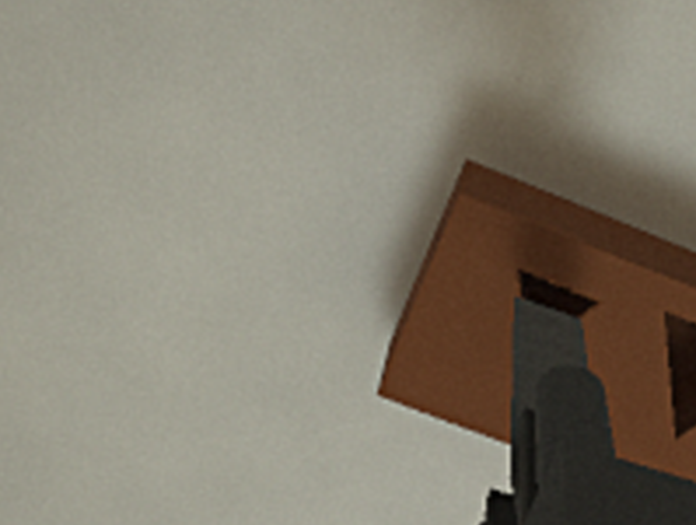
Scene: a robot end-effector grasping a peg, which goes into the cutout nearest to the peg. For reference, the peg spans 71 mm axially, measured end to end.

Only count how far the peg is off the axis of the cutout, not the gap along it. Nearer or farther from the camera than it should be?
farther
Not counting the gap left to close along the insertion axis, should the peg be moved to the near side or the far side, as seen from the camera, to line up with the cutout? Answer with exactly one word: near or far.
near
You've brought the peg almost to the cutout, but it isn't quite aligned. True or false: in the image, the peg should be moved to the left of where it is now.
False
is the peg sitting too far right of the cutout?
no
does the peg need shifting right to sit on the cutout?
yes
